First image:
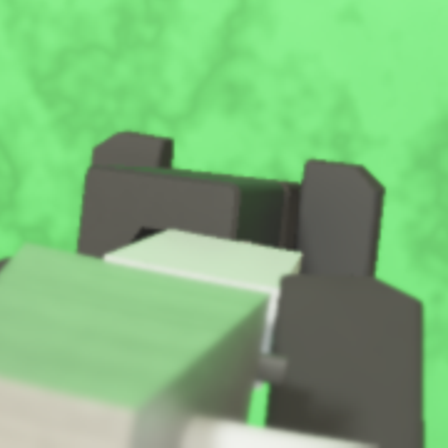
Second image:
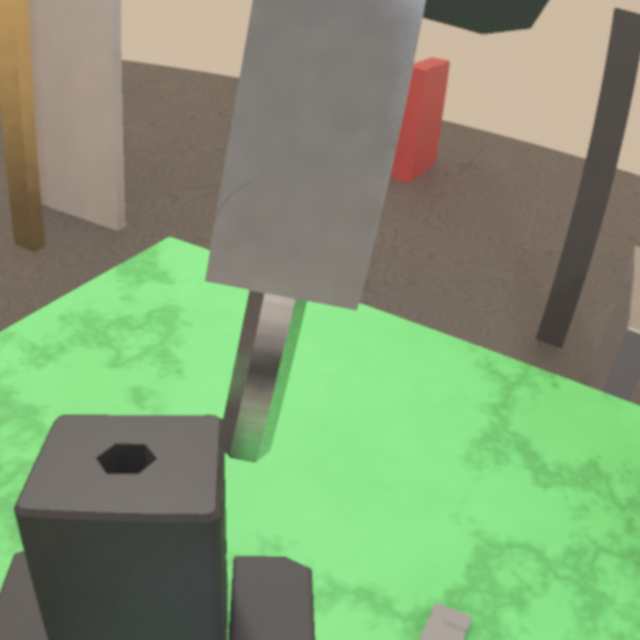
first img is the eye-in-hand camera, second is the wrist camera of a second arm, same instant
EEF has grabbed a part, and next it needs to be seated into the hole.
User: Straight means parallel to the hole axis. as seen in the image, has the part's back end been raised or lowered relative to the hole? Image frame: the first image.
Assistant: it's been lowered.
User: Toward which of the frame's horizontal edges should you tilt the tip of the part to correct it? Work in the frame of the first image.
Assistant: Toward the bottom edge
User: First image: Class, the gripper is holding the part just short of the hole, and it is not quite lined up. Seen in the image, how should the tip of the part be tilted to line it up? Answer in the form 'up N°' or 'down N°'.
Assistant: down 4°
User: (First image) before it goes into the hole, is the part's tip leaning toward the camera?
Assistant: no
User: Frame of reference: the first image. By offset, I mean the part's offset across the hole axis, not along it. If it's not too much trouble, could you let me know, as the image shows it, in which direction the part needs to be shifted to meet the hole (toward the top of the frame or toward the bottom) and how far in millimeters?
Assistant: Toward the top of the frame, 2 mm
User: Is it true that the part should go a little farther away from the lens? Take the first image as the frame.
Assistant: Yes
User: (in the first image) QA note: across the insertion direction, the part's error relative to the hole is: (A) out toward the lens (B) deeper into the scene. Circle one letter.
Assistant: A
